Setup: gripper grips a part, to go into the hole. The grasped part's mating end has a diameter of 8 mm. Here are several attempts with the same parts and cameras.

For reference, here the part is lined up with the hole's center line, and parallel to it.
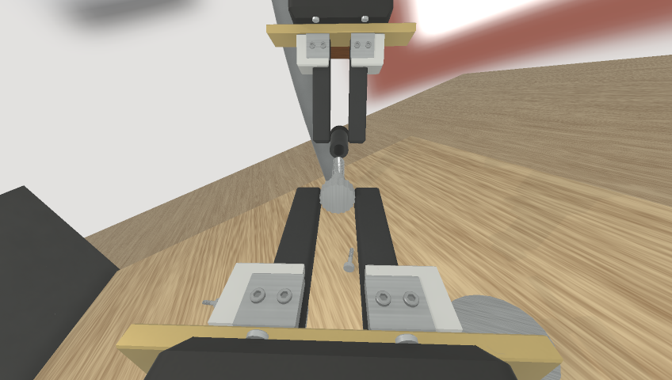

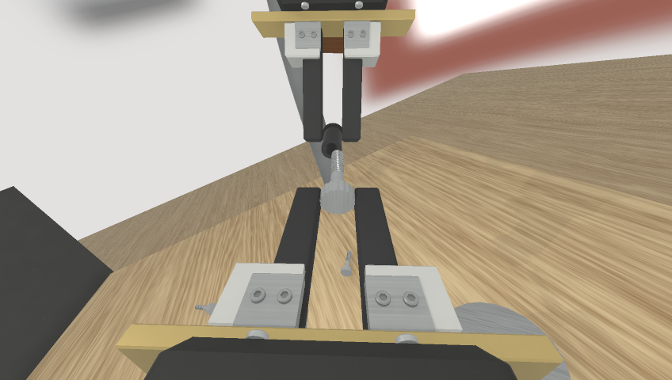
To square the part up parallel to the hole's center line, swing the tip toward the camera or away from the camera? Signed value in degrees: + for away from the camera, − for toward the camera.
9

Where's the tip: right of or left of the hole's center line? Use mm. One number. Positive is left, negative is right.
-4

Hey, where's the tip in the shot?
(337, 154)

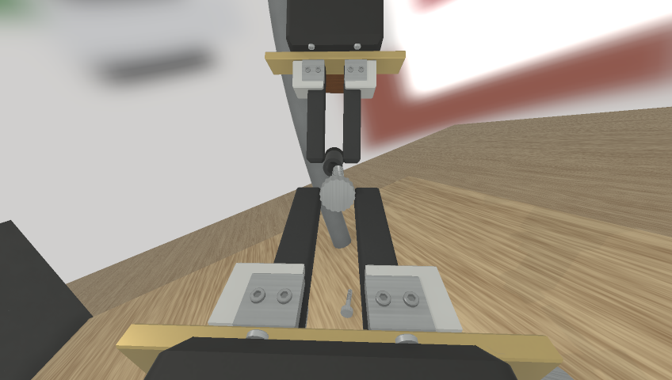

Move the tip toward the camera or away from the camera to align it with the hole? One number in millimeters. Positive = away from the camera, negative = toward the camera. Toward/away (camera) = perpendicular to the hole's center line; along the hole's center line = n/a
1

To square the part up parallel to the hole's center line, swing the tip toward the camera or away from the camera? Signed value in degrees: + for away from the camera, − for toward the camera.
0

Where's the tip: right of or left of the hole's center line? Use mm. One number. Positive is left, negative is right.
-4

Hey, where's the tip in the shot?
(338, 170)

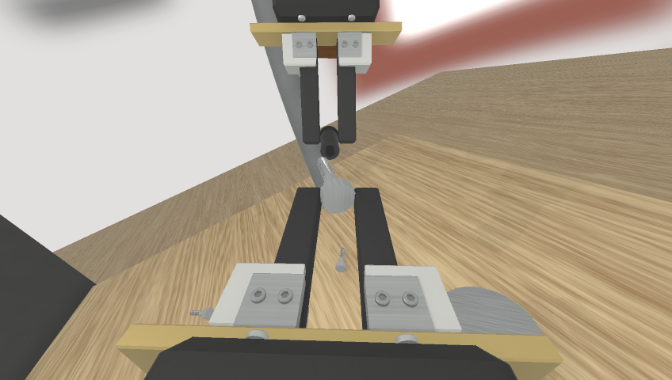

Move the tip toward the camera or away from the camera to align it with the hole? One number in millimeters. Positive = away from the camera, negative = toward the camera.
0

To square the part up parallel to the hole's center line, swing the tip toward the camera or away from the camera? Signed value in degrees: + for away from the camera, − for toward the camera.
1

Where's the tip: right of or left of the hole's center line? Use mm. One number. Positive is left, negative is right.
6

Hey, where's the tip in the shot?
(322, 161)

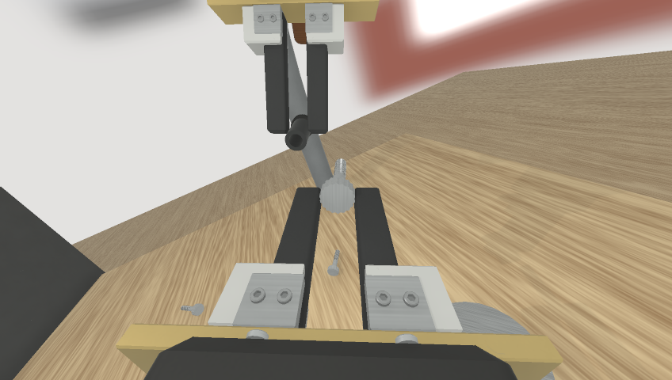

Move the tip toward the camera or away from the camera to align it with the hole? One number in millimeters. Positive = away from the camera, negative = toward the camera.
-8

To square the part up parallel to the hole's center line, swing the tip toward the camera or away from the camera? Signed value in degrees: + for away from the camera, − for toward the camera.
-2

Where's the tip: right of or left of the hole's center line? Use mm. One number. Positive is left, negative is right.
-34

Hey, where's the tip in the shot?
(340, 163)

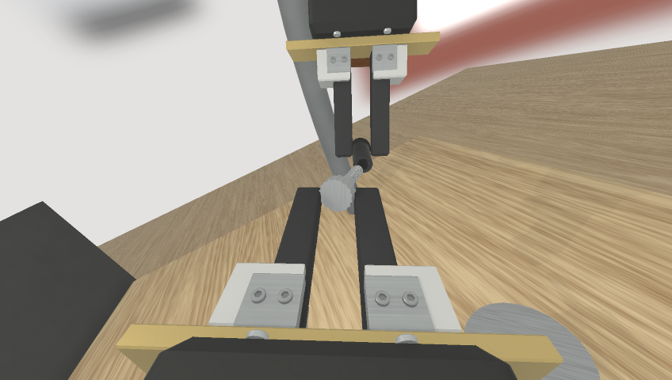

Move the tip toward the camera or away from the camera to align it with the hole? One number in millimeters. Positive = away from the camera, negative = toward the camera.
3

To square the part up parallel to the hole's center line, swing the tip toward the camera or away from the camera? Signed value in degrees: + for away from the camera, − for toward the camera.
-13

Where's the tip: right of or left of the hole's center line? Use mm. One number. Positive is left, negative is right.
4

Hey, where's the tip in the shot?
(357, 170)
